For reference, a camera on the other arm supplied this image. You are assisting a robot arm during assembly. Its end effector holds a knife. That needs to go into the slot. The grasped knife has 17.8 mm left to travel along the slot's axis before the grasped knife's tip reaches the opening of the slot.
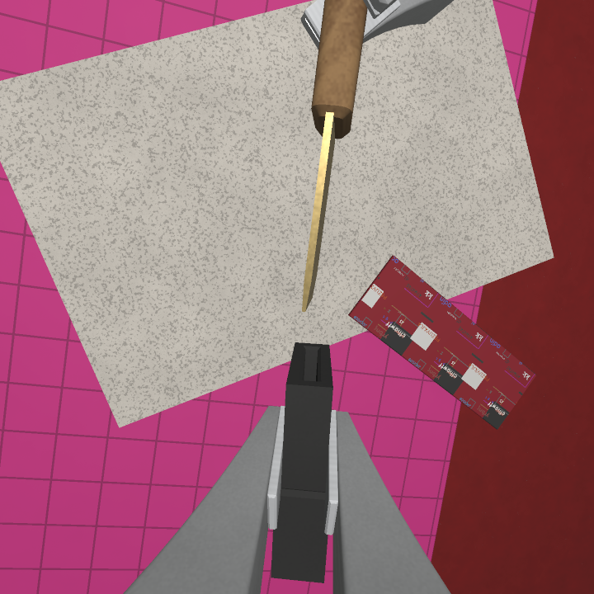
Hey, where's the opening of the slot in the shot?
(311, 361)

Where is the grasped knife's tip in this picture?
(307, 303)

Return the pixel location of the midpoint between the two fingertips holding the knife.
(335, 14)

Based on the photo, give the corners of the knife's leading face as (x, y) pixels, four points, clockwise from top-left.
(309, 297), (312, 297), (305, 312), (301, 311)

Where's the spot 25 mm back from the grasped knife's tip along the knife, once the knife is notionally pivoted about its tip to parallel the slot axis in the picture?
(312, 216)

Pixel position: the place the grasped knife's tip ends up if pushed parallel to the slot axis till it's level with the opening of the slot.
(304, 361)

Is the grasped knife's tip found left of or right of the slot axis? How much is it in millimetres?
2.0 mm left

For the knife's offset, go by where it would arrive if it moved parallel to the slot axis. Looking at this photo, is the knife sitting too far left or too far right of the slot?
It's sitting too far left.

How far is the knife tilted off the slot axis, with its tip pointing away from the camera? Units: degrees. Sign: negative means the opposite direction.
-1

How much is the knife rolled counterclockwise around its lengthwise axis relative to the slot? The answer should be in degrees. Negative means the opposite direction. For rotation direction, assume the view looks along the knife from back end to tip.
-3
